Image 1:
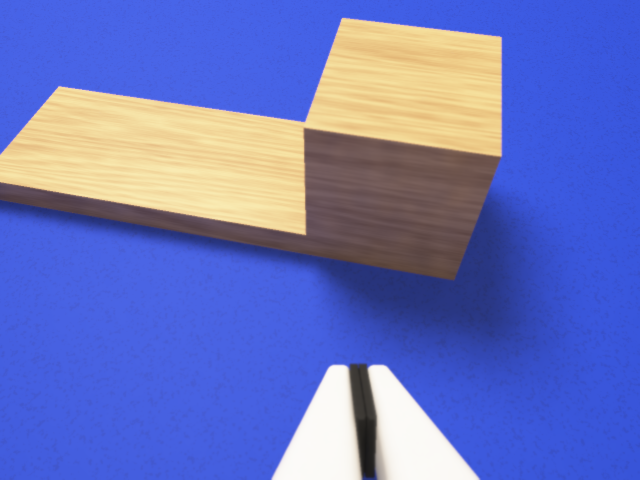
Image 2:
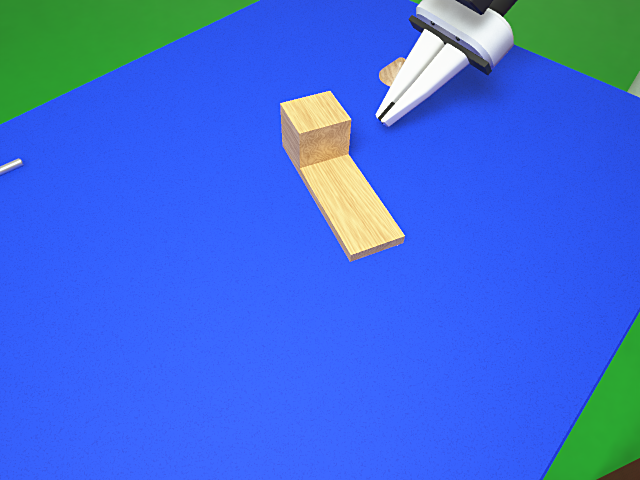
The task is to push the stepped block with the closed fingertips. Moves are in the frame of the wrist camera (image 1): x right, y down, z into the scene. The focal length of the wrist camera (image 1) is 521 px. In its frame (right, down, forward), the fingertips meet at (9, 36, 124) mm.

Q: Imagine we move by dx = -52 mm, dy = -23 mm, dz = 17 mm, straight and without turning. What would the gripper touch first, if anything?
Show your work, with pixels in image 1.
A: Path of the gripper's tip: (357, 389) to (162, 288)
Height above the table: 18 mm to 18 mm
Nothing is in the way.
Answer: Nothing
